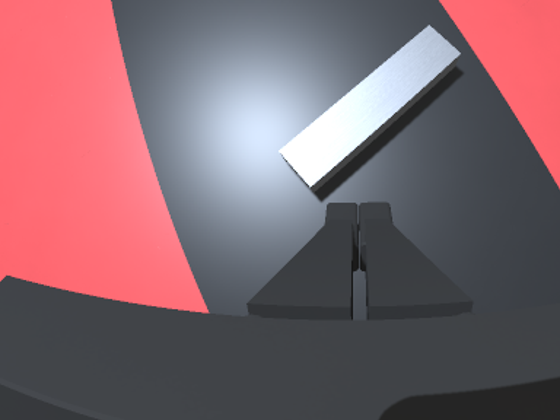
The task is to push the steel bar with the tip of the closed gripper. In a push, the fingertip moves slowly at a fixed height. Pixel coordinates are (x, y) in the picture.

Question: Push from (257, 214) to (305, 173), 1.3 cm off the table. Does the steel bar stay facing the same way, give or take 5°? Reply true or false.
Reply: true
